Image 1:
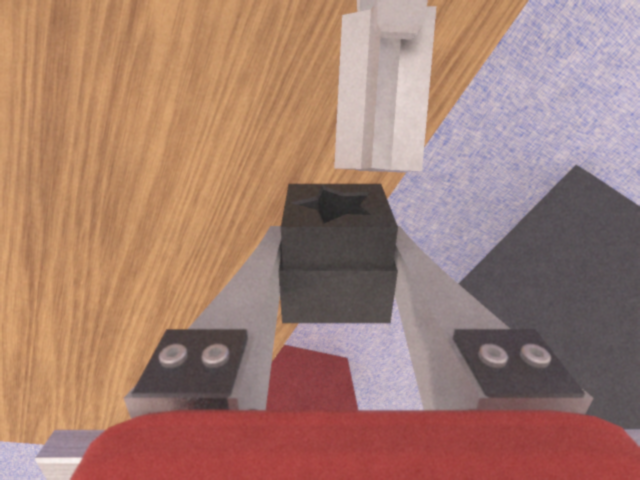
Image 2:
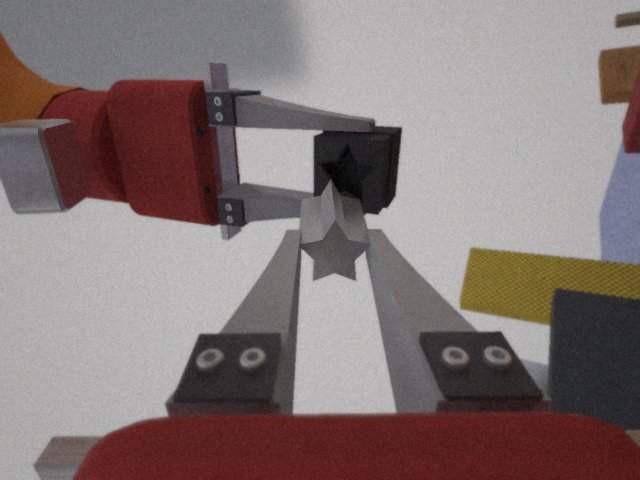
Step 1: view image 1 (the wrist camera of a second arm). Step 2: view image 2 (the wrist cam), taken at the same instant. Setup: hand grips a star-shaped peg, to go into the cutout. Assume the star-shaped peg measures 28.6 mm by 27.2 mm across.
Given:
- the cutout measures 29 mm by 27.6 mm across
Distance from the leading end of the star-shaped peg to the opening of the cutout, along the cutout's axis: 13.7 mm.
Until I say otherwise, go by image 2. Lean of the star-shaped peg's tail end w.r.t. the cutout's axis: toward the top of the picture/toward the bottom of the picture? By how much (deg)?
3° down
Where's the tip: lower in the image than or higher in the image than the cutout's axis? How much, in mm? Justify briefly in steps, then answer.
Tip at (330, 208), cutout at (346, 175)
Gap along the axis ≈ 13.7 mm
Pushed straight in, it lands at (339, 200)
Its miss has a component of 25.0 px toward the bottom of the picture
Scale that way ≈ 1.83 px/mm
Offset = 25.0 / 1.83 = 13.7 mm
=> 13.7 mm lower
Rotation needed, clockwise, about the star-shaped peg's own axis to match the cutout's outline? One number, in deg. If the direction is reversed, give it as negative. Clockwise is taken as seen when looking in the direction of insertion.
0
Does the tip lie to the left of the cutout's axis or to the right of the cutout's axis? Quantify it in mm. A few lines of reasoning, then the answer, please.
Tip at (330, 208), cutout at (346, 175)
Gap along the axis ≈ 13.7 mm
Pushed straight in, it lands at (339, 200)
Its miss has a component of 6.2 px to the left
Scale that way ≈ 1.81 px/mm
Offset = 6.2 / 1.81 = 3.4 mm
=> 3.4 mm left
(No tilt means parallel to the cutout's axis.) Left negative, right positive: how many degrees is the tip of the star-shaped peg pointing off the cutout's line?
-22°
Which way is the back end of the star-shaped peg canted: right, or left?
It's canted right.
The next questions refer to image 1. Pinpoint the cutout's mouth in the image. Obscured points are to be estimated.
(336, 202)
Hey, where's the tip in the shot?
(378, 170)
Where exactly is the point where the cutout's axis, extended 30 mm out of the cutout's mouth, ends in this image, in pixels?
(339, 118)
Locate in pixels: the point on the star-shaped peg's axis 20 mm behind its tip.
(382, 109)
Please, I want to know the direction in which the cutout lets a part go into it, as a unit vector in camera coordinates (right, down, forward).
[0.00, 0.86, 0.51]
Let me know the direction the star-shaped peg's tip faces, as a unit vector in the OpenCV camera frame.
[-0.05, 0.99, 0.15]
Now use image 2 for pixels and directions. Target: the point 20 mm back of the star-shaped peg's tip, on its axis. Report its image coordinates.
(332, 224)
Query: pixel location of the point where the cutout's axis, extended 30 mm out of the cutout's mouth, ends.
(325, 191)
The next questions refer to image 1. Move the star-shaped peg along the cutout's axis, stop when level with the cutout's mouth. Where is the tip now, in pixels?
(375, 206)
